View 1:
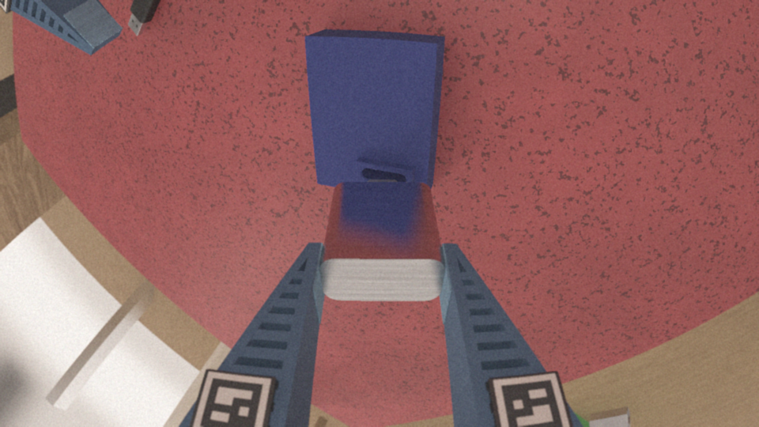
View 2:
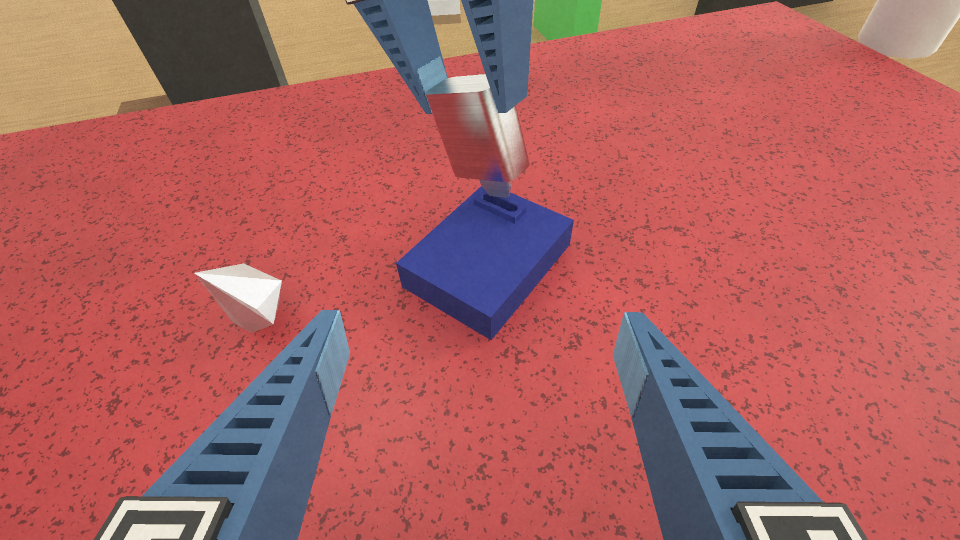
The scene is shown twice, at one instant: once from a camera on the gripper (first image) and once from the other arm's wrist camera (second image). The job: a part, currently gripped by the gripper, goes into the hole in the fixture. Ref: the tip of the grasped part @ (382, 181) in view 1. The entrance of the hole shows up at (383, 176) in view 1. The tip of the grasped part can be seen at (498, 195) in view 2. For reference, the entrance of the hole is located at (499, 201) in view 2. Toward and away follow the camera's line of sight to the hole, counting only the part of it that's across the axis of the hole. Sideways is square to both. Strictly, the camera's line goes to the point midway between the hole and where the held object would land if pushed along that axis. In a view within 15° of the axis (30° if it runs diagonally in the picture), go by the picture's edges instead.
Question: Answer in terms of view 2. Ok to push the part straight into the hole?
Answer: Not yet. Swing the part's tail end 15 degrees to the right and 11 degrees toward the viewer, pivoting on its leading end. Then slide it straight in.
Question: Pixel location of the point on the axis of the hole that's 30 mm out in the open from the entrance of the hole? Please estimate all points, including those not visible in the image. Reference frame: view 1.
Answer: (358, 217)
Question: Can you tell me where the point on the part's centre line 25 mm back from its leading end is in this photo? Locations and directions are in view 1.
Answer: (382, 218)
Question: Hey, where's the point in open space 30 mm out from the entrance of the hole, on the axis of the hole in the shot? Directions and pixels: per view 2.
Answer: (499, 151)
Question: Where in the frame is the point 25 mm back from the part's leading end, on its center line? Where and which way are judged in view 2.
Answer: (485, 150)
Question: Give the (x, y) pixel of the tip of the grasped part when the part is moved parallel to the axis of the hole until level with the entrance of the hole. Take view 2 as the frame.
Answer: (498, 201)
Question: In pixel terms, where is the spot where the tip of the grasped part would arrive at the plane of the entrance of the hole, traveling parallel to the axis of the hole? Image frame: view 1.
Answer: (385, 177)
